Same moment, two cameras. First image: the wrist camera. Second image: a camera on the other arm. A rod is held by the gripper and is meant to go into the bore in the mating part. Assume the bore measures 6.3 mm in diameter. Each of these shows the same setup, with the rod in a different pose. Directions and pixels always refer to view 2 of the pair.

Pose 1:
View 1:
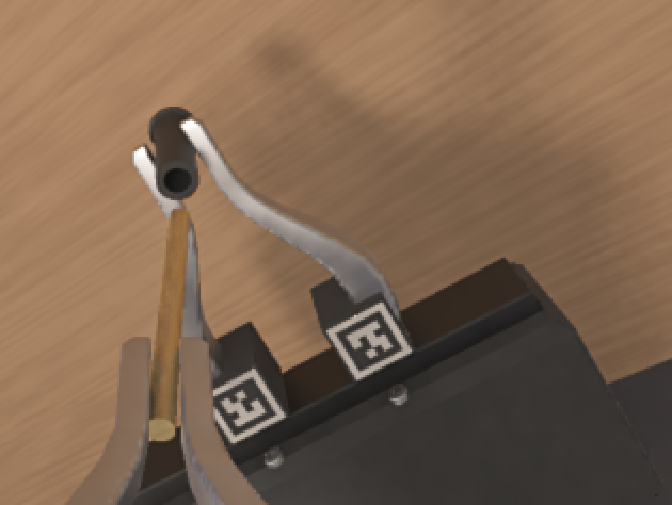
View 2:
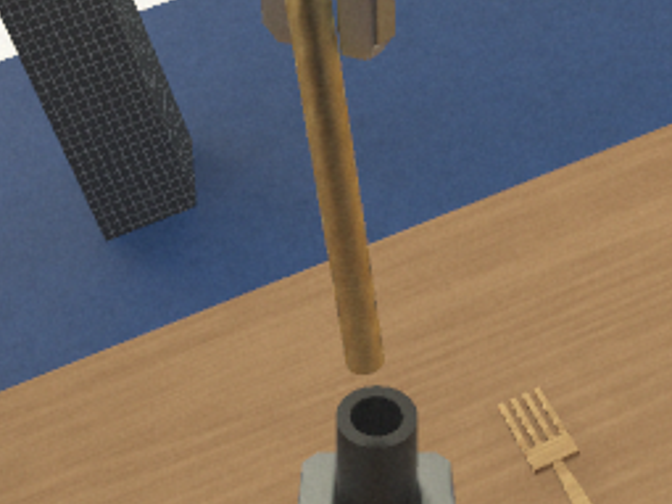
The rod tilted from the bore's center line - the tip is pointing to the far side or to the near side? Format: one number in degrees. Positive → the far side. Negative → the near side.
0
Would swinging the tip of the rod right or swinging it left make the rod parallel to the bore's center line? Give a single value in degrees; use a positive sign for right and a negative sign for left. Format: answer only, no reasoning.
-7
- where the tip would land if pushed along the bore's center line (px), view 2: [365, 430]
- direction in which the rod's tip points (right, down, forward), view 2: [0.12, 0.92, 0.36]

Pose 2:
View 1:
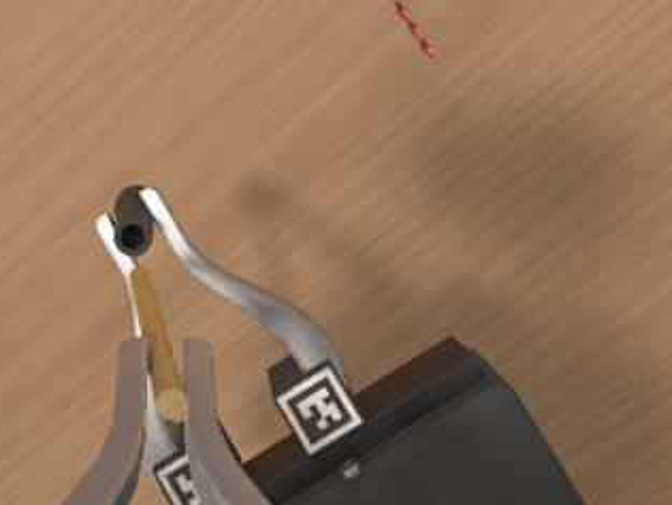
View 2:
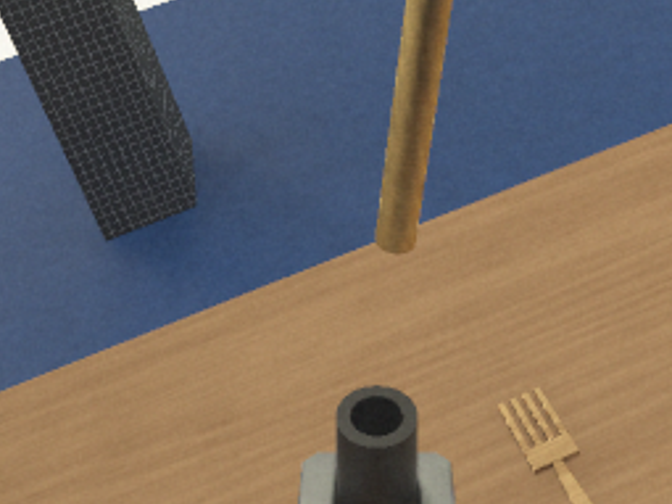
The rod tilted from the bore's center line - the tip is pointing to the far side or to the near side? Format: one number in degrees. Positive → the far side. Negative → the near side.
+3
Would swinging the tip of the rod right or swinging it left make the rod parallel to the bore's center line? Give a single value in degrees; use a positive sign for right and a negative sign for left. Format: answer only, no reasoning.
+6
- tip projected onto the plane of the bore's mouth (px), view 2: [393, 425]
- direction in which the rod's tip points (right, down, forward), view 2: [-0.11, 0.90, 0.41]

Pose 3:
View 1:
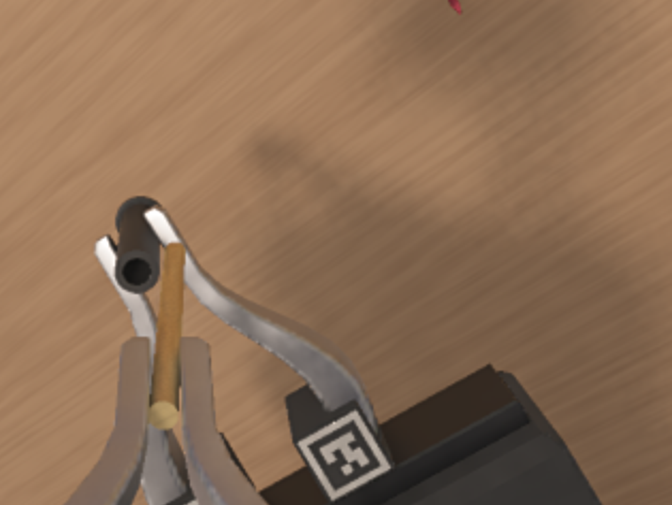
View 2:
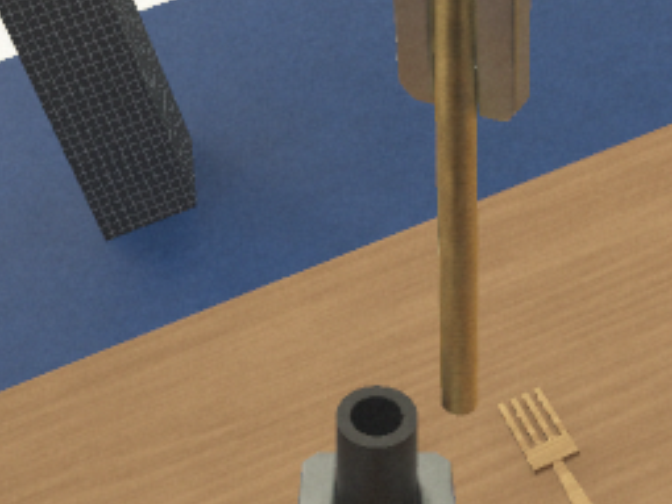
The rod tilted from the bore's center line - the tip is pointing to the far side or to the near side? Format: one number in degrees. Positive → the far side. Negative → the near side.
-1
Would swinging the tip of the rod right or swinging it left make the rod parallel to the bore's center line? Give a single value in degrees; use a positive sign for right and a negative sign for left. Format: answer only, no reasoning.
-2
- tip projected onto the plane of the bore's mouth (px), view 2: [459, 412]
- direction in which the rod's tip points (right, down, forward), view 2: [0.04, 0.94, 0.34]
